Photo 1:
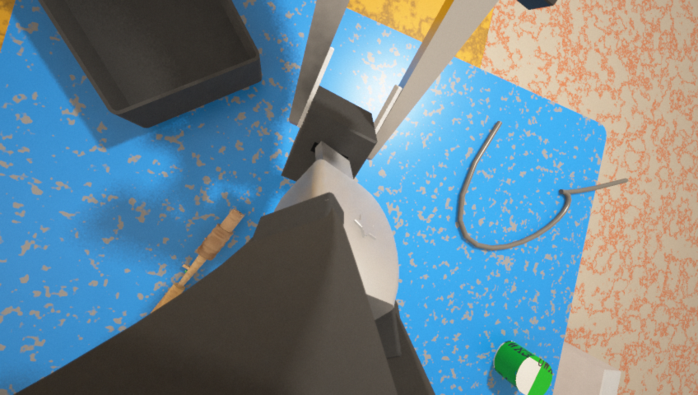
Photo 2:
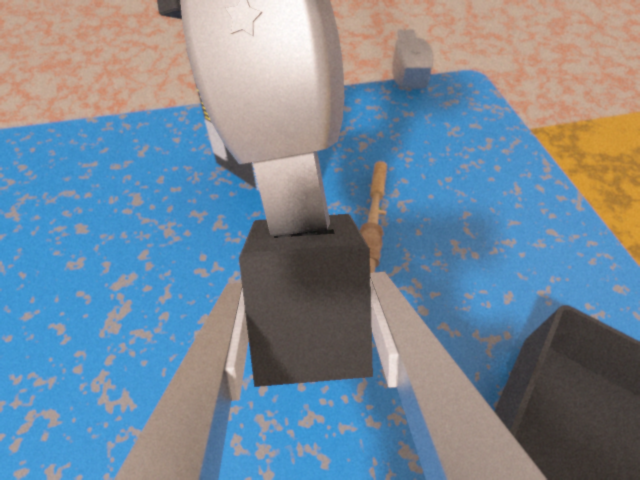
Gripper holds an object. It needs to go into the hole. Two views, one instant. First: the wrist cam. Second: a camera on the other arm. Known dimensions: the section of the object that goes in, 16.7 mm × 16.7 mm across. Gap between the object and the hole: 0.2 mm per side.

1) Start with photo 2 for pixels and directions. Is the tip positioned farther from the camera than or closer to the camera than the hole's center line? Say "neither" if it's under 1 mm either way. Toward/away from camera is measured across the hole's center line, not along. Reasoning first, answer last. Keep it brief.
Photo 2: tip at x=305, y=224, hole at x=303, y=228
Photo 1: tip at x=324, y=162, hole at x=324, y=164
Let g be the gap along the axis, d the offset away from photo 2's camera, and s the offset to the right in photo 2
s ≈ 0.6 mm
In photo 2 it looks 1.0 mm out along the axis: 0.97 g + 0.25 d = 1.0
In photo 1 it looks -0.7 mm out along the axis: 0.5 g + 0.83 d - 0.26 s = -0.7
Solving: g = 1.4 mm, d = -1.5 mm
So: closer

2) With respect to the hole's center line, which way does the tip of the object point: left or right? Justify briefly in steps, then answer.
Tip at x=305, y=224
50 mm back along its center line: x=268, y=43
If it were straight, that would be at x=292, y=40
The difference has a component of 24.6 px left
At about 3.82 px/mm, that's 24.6 / 3.82 = 6.4 mm
Its rear end leans asin(6.4 / 50) = 7° that way, so its tip points right
So: right

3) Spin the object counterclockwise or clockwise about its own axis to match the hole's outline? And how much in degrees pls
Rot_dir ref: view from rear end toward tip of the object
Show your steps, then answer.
Across its tip, its midline runs from x=280, y=227 to x=331, y=221
Matched to the hole, that would run from x=279, y=229 to x=331, y=219
So it's rolled about 15° clockwise
So: 15 degrees counterclockwise

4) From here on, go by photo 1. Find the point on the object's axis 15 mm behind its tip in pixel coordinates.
x=325, y=181

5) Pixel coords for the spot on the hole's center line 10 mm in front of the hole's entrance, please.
x=322, y=175

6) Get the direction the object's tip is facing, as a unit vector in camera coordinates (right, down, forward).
[-0.12, -0.64, 0.76]

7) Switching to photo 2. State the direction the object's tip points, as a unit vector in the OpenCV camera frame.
[0.19, 0.94, 0.29]

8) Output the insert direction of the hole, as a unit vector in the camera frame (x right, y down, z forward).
[0.06, 0.96, 0.28]

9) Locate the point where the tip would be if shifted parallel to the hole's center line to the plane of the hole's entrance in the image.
x=305, y=229

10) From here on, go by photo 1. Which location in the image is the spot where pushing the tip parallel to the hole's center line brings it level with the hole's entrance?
x=324, y=161

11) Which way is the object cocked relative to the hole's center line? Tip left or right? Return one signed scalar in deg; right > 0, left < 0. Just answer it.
-7

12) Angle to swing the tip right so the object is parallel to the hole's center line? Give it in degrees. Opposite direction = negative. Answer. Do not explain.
7
